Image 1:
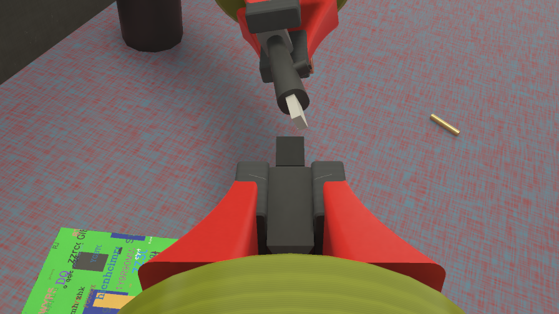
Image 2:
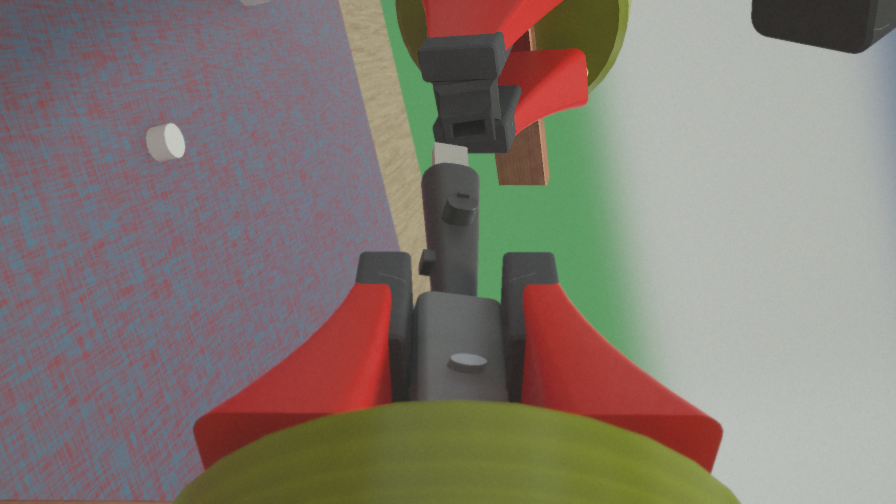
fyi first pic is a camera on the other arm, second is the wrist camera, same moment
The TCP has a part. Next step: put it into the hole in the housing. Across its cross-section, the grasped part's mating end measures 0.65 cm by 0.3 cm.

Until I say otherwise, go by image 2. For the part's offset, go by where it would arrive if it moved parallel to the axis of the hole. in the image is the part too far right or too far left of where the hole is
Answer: too far left

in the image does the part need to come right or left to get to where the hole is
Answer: right

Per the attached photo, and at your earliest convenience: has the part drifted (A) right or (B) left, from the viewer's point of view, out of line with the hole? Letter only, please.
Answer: B

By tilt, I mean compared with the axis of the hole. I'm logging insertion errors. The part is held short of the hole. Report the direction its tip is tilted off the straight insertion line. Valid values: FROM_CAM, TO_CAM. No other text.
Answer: TO_CAM

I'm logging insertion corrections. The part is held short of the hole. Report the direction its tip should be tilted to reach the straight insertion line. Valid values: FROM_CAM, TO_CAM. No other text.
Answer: FROM_CAM

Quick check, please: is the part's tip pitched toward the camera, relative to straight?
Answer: Yes

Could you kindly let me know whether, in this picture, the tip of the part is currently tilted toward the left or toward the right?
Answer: The tip is tilted toward the left.

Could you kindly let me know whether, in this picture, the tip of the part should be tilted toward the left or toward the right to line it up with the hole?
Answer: The tip should be tilted toward the right.

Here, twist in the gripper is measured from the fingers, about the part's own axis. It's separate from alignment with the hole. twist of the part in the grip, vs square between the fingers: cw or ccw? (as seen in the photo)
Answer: cw

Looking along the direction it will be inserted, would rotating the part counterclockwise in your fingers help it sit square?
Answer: Yes

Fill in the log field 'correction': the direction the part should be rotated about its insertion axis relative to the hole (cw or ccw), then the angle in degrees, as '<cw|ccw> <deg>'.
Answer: ccw 22

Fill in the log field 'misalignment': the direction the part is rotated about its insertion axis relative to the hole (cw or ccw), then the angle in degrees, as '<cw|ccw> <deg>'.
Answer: cw 22

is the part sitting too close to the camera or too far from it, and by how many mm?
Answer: too close to the camera, 2.4 mm

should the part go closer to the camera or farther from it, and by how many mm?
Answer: farther from the camera, 2.4 mm
